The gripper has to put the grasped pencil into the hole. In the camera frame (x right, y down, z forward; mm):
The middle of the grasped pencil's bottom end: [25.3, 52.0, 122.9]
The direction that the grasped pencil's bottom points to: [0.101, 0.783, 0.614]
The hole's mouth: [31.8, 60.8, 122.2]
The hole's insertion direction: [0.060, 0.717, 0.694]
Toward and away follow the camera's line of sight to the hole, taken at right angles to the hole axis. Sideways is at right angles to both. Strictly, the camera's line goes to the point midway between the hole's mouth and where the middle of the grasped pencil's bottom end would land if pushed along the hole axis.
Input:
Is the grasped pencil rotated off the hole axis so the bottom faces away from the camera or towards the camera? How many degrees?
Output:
Towards, 4.6 degrees

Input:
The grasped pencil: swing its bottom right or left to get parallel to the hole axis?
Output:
Left

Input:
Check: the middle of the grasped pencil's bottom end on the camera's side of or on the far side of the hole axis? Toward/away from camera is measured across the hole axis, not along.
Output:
Far side

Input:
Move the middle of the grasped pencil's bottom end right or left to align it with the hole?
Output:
Right
